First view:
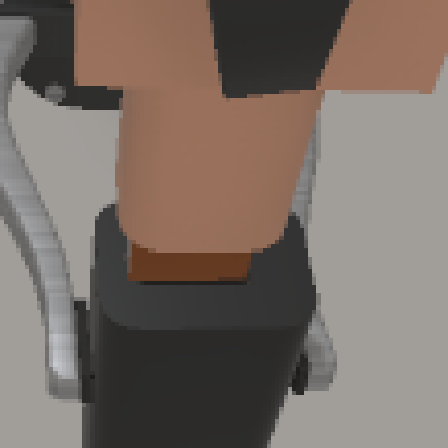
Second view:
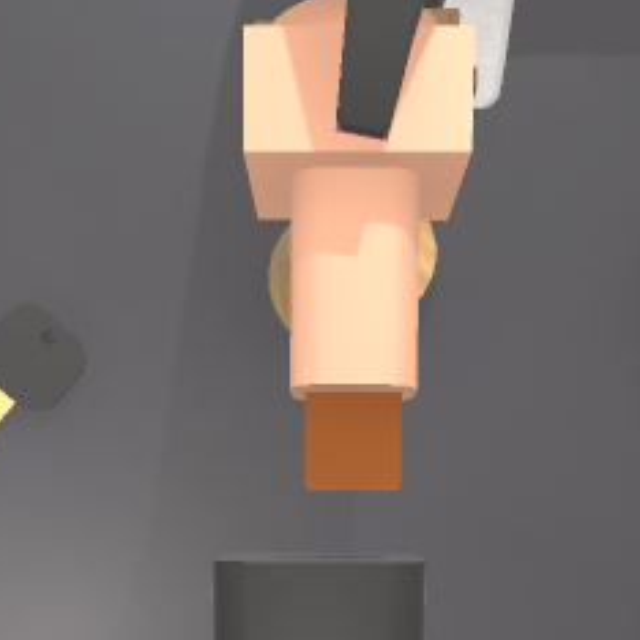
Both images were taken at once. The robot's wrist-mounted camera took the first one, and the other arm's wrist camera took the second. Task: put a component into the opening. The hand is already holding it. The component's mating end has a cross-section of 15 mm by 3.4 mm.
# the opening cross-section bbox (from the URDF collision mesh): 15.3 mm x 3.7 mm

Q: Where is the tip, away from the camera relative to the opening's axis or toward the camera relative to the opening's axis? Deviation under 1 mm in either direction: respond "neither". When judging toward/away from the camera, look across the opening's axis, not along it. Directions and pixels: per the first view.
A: Toward

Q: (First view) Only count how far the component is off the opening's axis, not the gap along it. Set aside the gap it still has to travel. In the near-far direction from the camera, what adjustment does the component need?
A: Move it farther from the camera.

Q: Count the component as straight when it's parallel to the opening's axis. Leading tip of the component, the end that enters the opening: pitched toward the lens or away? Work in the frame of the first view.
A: Away

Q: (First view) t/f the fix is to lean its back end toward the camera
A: false
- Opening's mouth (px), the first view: x=195, y=271
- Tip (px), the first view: x=185, y=270
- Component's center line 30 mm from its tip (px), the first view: x=216, y=105
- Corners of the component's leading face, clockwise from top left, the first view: x=128, y=260, x=238, y=259, x=241, y=279, x=130, y=281
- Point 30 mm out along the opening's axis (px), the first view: x=223, y=115
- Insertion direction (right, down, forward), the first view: [-0.12, 0.70, 0.70]
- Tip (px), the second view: x=352, y=489
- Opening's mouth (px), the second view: x=330, y=556
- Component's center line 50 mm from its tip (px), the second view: x=355, y=163
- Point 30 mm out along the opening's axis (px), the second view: x=331, y=354
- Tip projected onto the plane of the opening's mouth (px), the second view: x=351, y=554
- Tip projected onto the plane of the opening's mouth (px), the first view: x=177, y=317
